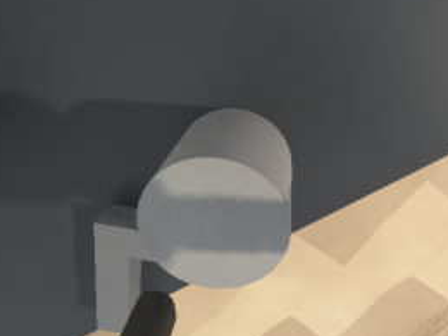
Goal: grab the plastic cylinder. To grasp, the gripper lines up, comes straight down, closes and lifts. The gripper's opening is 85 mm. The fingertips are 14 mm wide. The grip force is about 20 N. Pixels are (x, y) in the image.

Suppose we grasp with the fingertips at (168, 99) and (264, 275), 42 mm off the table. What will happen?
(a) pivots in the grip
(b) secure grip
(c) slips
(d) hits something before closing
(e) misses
b
